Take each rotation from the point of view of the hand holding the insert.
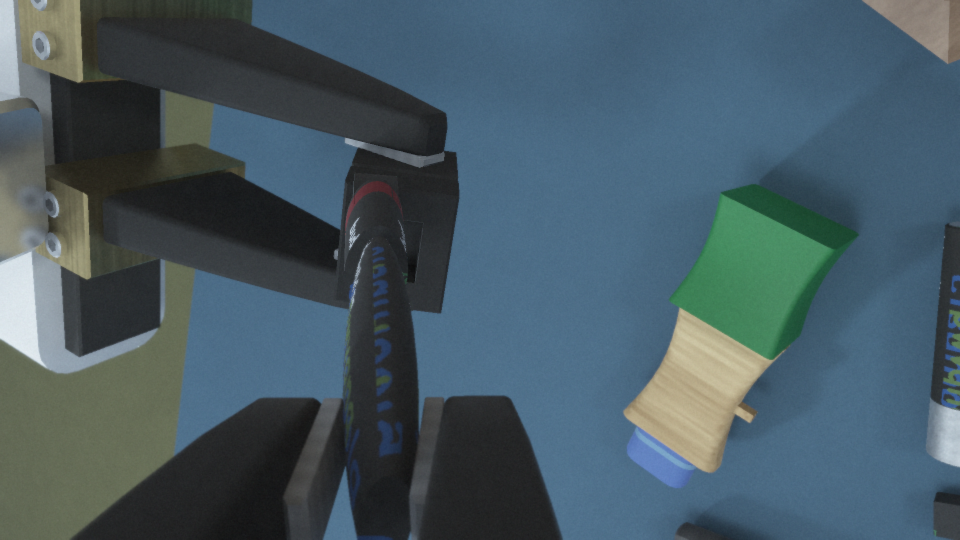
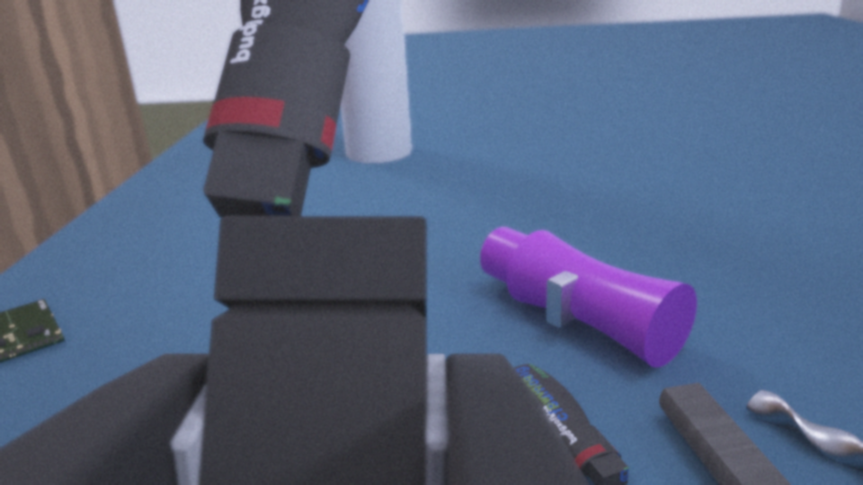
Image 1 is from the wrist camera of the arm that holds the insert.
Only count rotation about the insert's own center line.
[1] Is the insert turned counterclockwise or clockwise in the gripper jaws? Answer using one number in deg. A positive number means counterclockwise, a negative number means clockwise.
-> -10
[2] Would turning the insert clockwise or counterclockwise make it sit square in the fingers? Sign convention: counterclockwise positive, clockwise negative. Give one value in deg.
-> 10
